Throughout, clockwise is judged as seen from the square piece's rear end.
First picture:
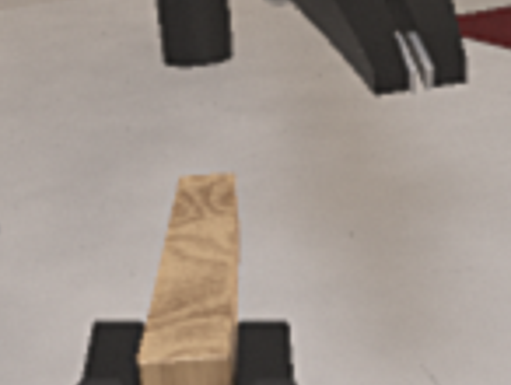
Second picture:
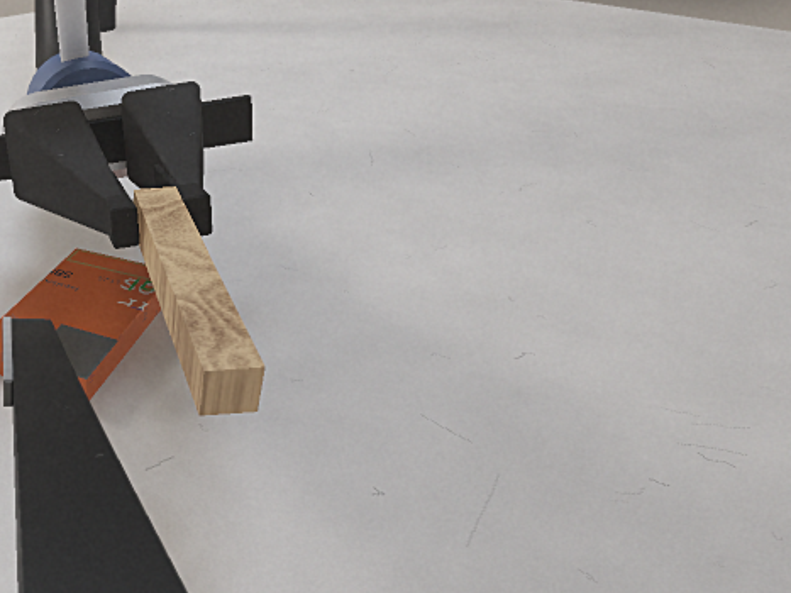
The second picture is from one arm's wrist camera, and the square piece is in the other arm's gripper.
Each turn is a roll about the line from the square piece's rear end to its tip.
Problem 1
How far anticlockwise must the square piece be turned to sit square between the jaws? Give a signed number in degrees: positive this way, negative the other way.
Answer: -5
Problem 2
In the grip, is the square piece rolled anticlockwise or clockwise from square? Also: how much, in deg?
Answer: 5 degrees anticlockwise
